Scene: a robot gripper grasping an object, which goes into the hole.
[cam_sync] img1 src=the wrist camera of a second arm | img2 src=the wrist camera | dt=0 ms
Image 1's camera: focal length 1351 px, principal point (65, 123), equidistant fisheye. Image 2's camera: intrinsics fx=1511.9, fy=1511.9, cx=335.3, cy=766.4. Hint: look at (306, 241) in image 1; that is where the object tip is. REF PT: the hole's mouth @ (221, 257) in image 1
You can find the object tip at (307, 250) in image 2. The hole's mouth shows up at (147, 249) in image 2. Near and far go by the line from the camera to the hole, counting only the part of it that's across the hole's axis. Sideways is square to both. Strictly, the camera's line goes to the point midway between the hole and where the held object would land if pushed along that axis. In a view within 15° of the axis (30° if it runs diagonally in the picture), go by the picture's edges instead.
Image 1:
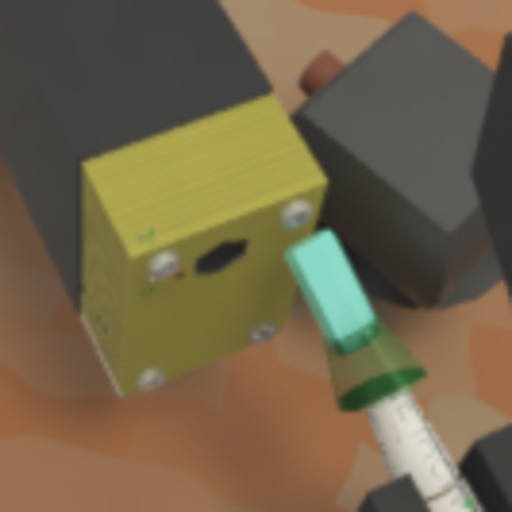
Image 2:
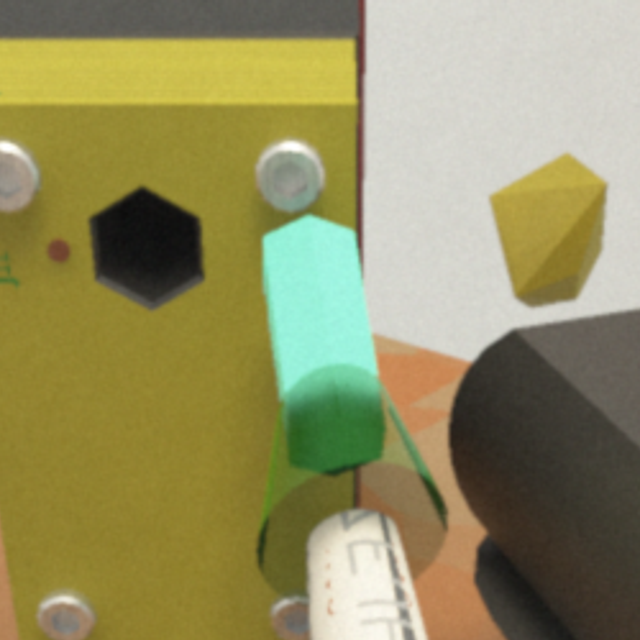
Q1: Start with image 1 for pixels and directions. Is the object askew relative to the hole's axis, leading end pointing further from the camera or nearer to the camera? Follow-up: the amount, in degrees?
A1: 30 deg nearer

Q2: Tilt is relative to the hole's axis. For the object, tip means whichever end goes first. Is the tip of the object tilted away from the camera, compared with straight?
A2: No

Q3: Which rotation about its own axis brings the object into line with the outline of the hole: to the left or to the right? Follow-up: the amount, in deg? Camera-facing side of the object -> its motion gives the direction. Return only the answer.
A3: 1 deg left

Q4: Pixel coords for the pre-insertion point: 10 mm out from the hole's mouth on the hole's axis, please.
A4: (248, 307)

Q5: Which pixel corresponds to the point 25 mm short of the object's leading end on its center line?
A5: (372, 373)

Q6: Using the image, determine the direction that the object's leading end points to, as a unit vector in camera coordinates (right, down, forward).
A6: [-0.46, -0.89, 0.04]

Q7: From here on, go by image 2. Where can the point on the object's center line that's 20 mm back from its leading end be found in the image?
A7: (338, 452)

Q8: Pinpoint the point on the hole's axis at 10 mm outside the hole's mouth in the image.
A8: (135, 297)

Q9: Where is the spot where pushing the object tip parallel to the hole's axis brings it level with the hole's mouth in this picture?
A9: (307, 233)

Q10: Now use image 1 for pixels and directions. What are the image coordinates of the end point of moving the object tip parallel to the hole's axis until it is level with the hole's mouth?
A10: (296, 224)

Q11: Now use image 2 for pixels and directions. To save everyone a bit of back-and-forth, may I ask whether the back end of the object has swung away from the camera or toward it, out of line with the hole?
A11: Away

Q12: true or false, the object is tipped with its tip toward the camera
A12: true
